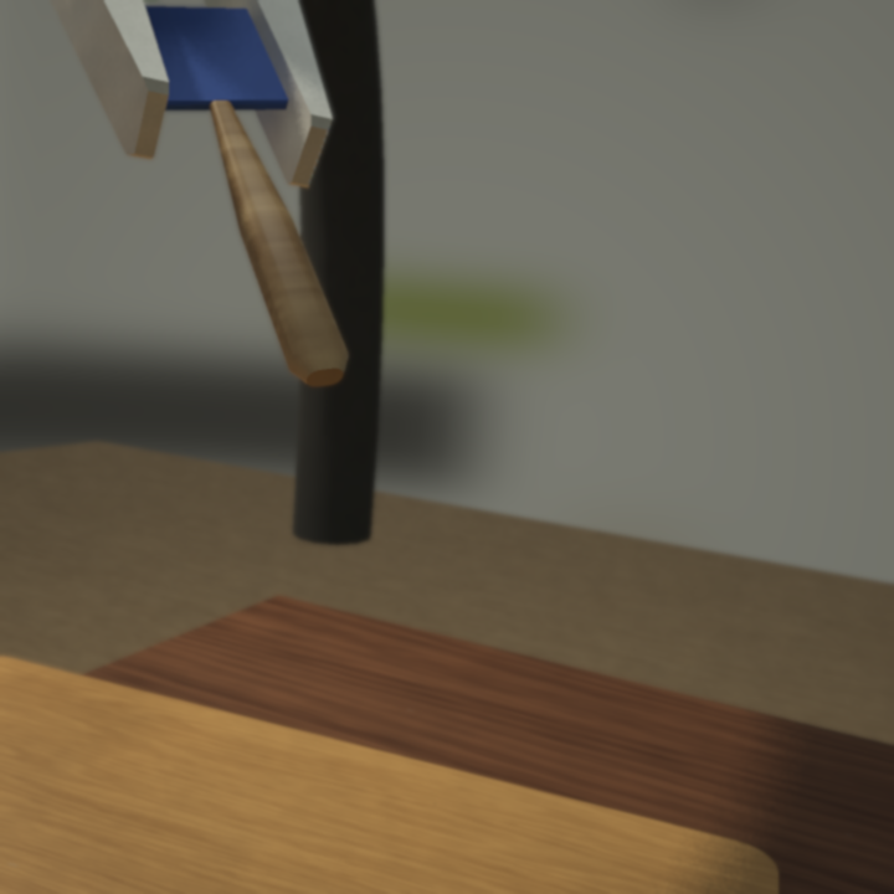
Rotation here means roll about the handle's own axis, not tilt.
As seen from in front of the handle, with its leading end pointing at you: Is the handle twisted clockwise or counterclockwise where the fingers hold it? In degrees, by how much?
13.0° counterclockwise
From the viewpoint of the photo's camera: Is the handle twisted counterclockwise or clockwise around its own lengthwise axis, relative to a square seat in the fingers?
counterclockwise
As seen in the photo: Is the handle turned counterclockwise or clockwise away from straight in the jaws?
counterclockwise
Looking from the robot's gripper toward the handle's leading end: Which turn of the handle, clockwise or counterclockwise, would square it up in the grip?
counterclockwise
